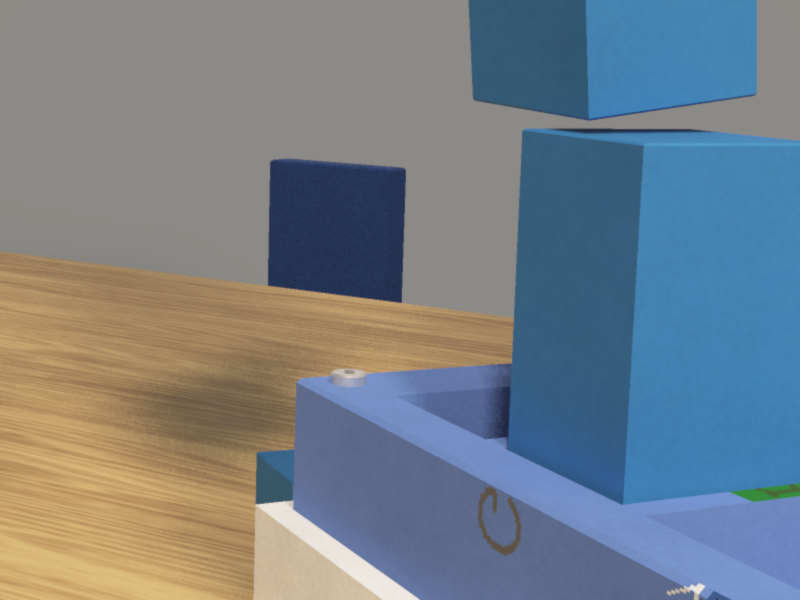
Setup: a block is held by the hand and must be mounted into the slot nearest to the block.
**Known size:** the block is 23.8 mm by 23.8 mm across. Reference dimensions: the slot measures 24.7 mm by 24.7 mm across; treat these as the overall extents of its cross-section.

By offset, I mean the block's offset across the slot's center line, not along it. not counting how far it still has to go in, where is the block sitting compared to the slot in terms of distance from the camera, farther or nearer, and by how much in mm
nearer, 12 mm
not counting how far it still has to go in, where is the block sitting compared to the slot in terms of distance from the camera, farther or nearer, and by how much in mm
nearer, 12 mm
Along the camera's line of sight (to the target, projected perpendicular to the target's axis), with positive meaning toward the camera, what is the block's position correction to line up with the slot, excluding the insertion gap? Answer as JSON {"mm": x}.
{"mm": -12}
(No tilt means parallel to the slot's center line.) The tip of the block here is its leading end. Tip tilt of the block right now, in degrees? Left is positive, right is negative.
-4.5°
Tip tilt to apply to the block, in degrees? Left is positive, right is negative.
+4.5°
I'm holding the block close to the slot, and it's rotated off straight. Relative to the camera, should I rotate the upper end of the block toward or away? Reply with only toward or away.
away
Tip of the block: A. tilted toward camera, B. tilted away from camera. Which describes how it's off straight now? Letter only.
B
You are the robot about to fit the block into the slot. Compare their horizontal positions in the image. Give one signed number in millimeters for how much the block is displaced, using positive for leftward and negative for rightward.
-9 mm
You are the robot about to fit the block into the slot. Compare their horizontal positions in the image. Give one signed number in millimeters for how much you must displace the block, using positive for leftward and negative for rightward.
+9 mm
